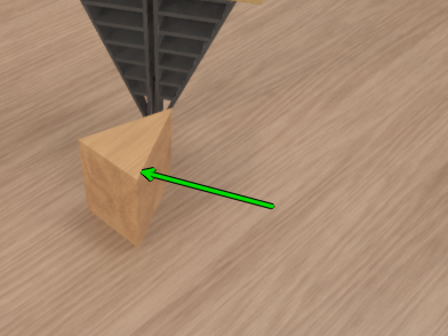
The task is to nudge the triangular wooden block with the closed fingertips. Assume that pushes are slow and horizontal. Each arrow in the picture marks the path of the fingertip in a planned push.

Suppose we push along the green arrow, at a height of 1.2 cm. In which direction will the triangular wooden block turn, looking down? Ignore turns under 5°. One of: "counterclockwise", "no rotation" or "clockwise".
counterclockwise
